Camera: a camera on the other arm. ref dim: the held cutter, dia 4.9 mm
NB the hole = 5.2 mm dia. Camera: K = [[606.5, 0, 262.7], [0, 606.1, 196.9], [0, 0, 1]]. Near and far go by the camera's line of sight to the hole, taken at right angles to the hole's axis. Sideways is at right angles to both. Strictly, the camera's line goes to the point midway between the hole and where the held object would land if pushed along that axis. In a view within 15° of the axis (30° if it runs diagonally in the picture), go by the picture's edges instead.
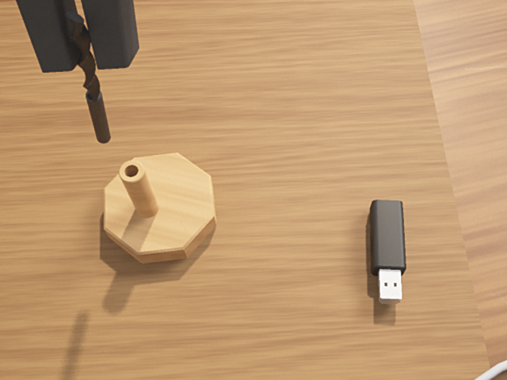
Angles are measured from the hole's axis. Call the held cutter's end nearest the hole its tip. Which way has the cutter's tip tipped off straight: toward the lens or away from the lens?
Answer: Away from the lens, by 12°.
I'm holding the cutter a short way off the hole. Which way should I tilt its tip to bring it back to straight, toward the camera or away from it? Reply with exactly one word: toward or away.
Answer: toward
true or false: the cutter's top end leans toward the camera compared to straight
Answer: true
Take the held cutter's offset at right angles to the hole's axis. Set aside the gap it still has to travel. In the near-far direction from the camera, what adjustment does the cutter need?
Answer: Move it nearer the camera.
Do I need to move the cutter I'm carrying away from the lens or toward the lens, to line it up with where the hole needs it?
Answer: I need to move it toward the lens.
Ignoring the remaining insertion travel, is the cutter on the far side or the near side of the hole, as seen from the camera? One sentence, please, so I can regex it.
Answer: It is on the far side.
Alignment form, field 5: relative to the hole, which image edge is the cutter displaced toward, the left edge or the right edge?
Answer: Left edge
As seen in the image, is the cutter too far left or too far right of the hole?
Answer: Too far left
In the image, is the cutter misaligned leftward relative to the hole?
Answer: Yes
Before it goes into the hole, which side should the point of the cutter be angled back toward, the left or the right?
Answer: It should be angled back toward the right.
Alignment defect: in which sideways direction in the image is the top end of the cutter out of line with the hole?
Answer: Right
